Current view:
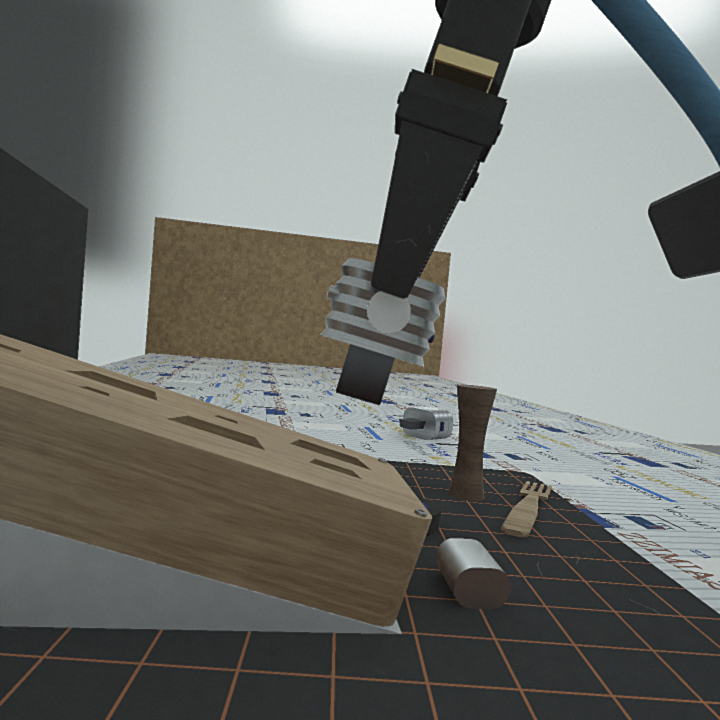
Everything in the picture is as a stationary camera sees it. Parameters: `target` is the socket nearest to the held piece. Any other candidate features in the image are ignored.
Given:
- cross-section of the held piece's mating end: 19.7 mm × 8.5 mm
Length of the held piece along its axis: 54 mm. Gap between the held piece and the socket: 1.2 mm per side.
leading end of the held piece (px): [356, 398]
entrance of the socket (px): [335, 467]
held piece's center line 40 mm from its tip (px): [384, 307]
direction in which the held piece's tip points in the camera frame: [-0.29, 0.96, 0.01]
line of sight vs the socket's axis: 78.5 degrees
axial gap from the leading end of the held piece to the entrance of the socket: 29.2 mm
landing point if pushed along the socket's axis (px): [333, 463]
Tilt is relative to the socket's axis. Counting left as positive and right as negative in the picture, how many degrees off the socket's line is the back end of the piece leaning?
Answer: 2.4°
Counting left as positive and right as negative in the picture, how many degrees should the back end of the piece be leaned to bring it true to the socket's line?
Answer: -2.4°
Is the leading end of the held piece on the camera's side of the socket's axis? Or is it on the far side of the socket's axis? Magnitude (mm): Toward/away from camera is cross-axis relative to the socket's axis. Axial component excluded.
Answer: far side, 7.8 mm
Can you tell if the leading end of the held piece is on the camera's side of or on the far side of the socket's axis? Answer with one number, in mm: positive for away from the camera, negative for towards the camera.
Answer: 7.8
